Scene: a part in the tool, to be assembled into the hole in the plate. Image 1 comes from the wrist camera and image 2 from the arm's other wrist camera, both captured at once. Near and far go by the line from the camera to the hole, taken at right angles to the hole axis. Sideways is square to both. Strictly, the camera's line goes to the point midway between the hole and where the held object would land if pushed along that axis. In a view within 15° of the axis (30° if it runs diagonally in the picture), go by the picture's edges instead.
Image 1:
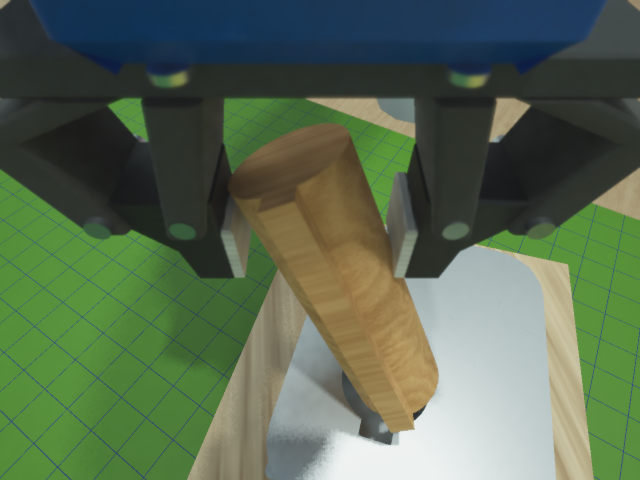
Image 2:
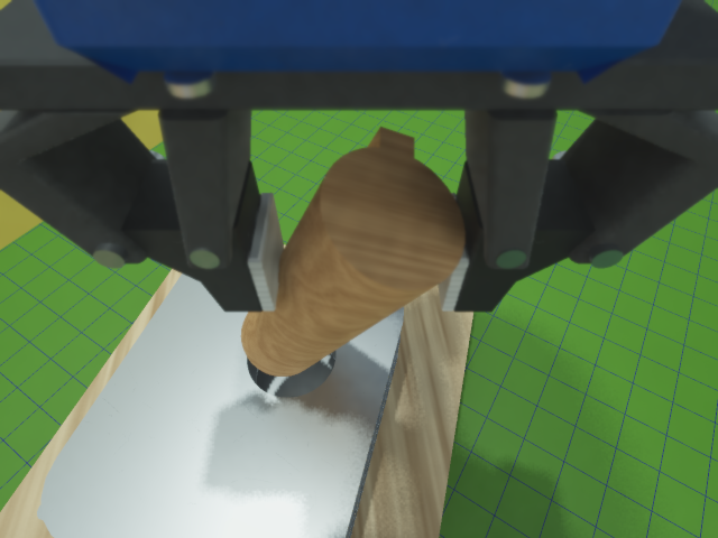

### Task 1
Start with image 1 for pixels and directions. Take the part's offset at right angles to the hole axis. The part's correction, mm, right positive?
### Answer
-2.5 mm
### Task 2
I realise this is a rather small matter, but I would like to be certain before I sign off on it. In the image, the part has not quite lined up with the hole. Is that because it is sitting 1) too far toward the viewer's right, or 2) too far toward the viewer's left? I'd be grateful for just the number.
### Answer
1
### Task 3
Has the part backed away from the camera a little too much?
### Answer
No
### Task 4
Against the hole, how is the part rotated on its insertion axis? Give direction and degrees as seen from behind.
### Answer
Anticlockwise 16°
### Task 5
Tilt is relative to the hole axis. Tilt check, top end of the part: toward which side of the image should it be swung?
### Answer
Right
